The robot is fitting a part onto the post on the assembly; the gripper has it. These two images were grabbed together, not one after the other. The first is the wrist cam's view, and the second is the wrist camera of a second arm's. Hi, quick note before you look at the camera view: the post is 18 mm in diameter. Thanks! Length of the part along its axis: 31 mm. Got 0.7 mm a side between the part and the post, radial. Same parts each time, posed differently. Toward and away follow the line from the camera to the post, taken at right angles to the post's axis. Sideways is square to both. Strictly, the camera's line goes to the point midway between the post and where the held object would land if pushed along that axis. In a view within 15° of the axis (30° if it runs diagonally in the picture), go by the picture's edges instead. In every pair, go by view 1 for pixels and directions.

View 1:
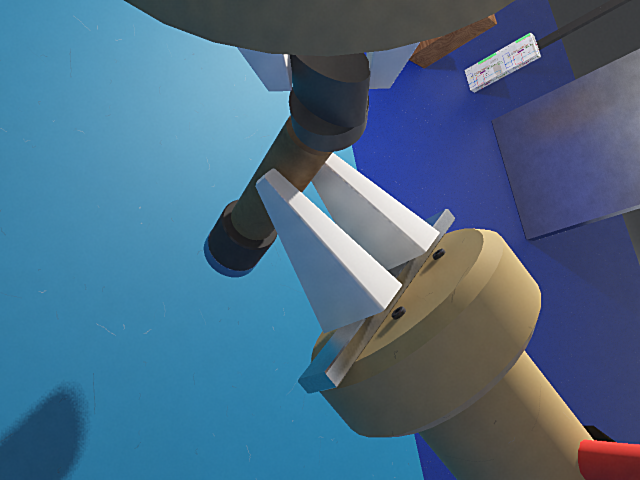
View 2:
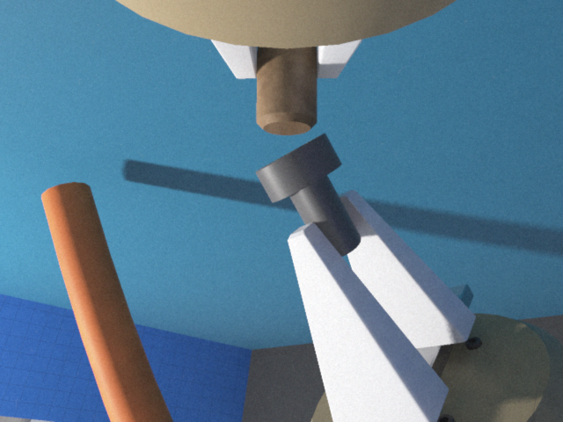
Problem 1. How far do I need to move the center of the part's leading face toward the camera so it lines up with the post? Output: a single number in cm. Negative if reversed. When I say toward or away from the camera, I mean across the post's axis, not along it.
-0.13

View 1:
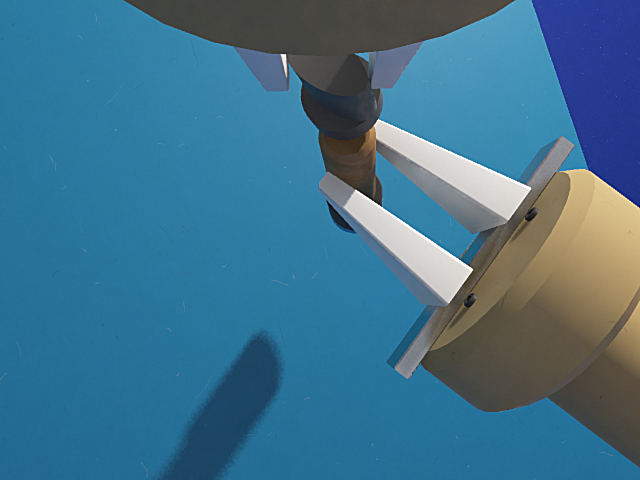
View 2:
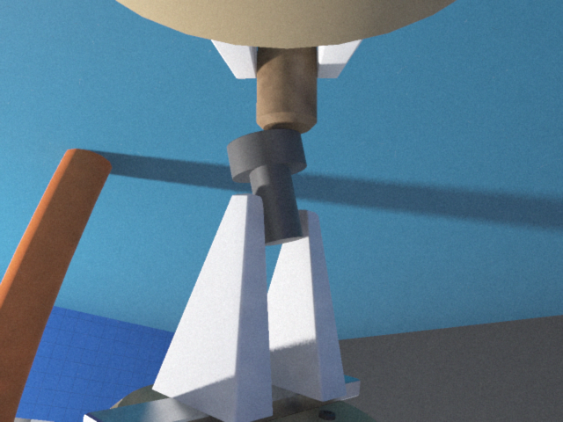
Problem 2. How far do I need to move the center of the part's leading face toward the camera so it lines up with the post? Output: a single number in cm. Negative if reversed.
0.90

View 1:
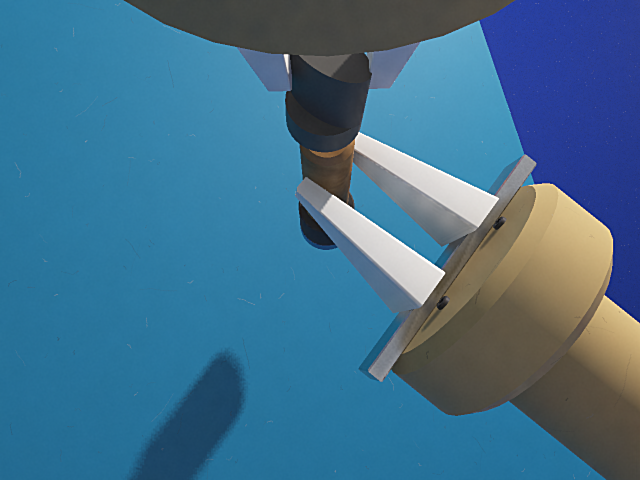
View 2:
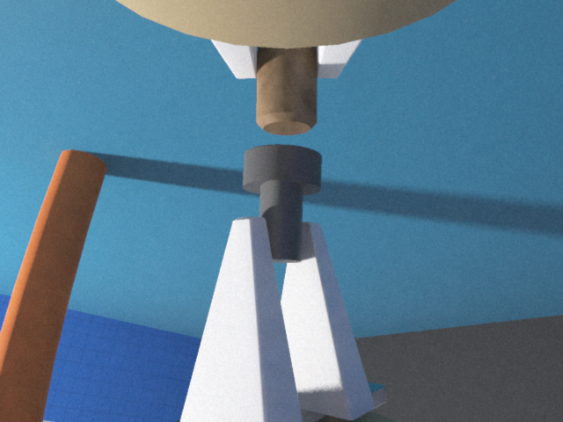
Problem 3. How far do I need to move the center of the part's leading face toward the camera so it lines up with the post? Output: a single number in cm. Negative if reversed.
0.22

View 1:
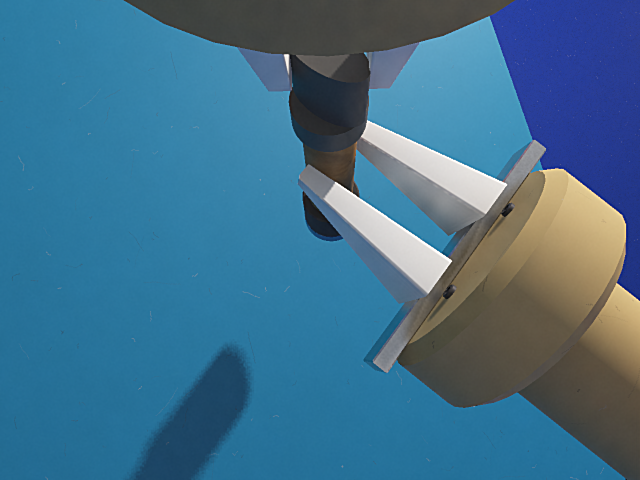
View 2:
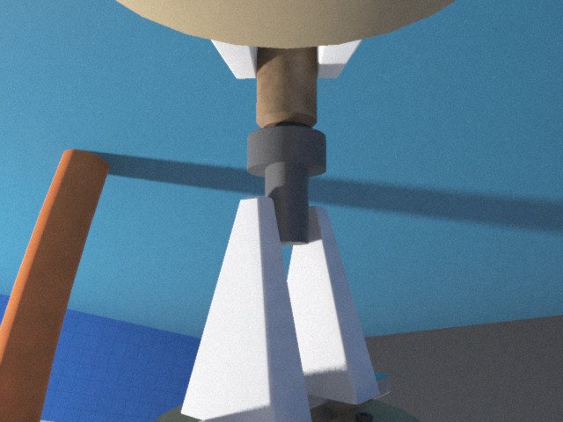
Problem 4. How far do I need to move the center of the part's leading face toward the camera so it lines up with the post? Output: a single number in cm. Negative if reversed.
0.00

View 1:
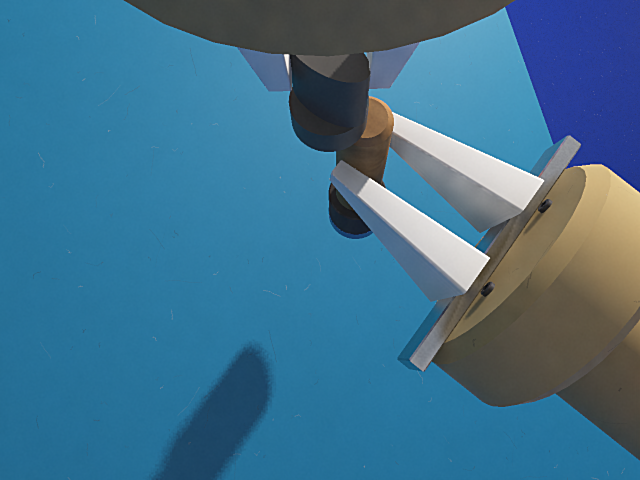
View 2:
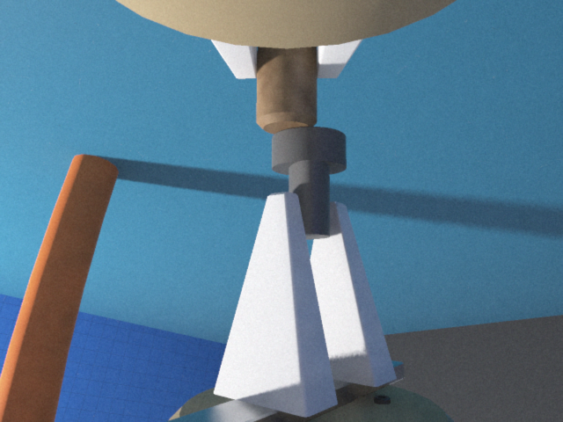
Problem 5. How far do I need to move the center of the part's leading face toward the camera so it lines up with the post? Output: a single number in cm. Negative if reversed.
-0.08

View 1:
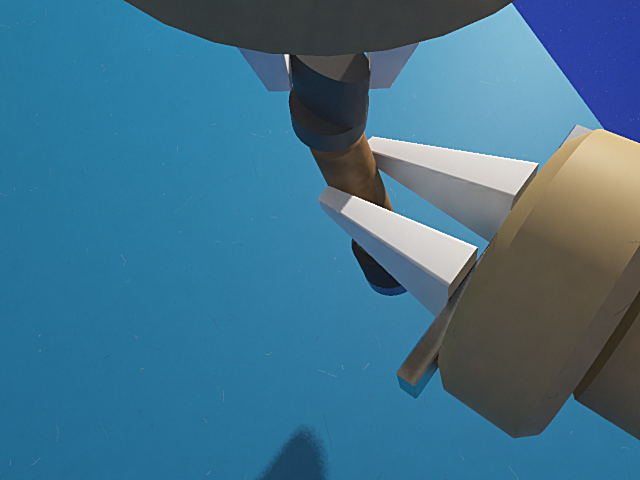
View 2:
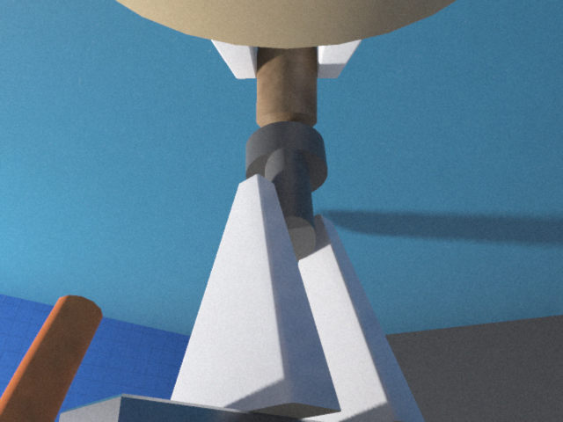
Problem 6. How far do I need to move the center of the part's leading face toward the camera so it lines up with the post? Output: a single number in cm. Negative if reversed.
0.02
